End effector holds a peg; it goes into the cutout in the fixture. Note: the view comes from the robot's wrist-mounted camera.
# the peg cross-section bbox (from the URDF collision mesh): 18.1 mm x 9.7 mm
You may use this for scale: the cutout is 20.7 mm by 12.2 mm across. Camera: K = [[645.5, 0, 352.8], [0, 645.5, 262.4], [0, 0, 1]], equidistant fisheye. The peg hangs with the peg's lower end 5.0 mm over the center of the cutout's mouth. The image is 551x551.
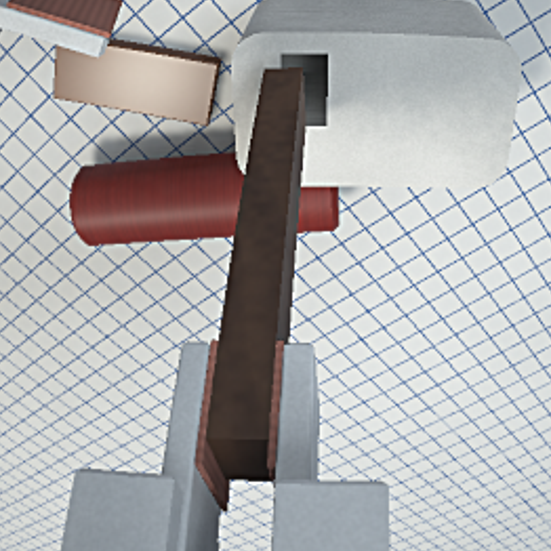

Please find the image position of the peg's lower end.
x=285, y=97
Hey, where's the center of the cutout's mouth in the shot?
x=304, y=90
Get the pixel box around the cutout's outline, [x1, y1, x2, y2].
[280, 53, 328, 126]
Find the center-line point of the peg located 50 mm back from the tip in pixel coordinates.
x=267, y=242
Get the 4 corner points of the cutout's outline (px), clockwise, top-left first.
x=280, y=53, x=328, y=53, x=327, y=126, x=282, y=125
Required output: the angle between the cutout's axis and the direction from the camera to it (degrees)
21°
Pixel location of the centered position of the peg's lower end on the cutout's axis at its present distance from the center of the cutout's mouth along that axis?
x=303, y=97
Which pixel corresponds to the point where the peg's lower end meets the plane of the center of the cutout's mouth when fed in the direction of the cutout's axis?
x=287, y=90
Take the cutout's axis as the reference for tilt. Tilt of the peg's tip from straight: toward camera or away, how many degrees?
Toward, 14°
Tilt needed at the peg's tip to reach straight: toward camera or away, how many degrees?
Away, 14°
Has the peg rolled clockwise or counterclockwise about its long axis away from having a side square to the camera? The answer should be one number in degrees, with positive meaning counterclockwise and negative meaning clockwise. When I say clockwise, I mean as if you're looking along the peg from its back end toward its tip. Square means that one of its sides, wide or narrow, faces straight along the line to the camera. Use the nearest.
10
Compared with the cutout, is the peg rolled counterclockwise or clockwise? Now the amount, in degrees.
counterclockwise, 2°
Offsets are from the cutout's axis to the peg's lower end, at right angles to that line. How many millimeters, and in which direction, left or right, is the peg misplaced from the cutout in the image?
5 mm, left
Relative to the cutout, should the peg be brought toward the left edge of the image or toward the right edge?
It should be brought toward the right edge.
